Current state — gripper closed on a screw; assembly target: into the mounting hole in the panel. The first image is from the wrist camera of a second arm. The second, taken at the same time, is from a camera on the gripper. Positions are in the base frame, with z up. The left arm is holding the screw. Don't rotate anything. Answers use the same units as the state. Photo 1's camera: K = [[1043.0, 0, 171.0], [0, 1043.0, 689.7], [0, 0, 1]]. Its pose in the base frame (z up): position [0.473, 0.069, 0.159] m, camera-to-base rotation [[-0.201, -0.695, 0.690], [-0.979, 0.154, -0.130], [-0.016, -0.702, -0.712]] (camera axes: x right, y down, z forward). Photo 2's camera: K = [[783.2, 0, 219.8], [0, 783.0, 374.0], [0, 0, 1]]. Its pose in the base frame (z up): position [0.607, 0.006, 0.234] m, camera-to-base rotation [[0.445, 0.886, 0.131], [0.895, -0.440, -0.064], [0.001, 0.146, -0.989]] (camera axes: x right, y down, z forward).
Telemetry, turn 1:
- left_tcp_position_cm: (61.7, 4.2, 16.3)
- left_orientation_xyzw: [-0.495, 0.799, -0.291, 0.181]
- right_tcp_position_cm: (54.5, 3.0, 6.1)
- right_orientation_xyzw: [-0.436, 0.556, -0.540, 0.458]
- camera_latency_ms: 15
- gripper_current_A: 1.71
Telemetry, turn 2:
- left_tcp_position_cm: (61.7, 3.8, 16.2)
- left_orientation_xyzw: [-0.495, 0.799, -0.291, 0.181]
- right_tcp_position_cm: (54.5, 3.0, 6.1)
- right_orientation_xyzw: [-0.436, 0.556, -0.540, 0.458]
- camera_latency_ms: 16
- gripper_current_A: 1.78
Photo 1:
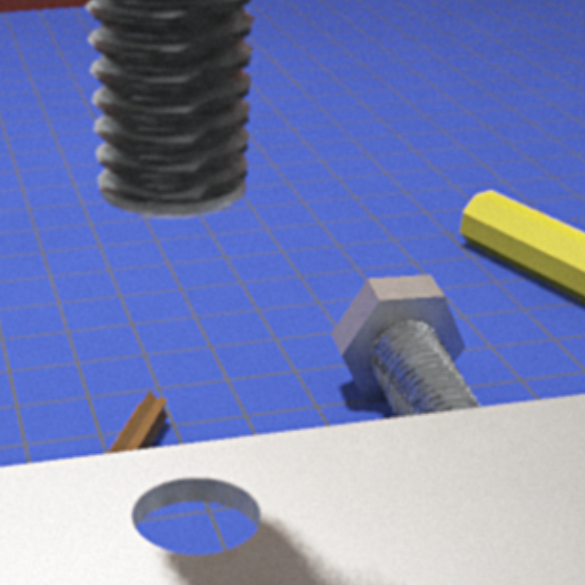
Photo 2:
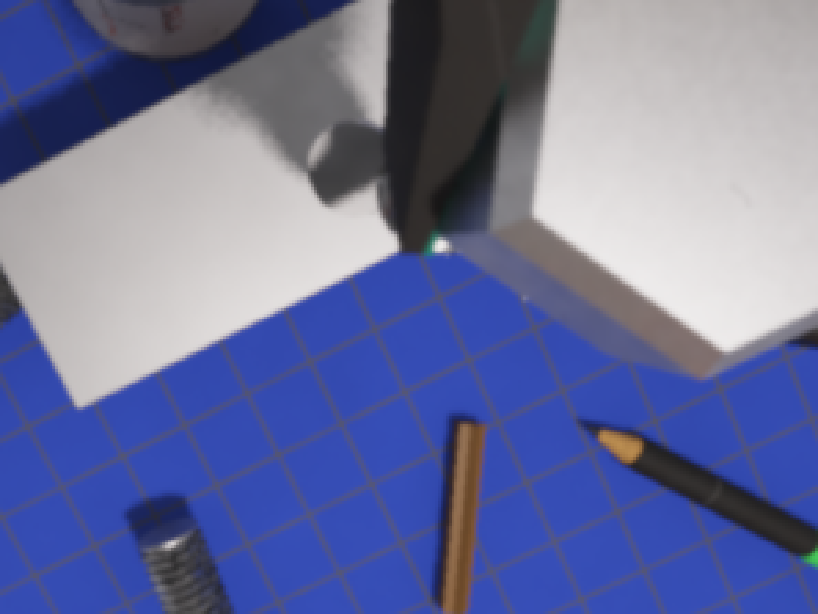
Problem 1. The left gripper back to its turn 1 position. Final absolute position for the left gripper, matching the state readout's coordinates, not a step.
(61.7, 4.2, 16.3)
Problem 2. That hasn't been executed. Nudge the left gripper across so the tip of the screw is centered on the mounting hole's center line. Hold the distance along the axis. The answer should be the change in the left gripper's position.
(-1.0, -0.1, 0.0)
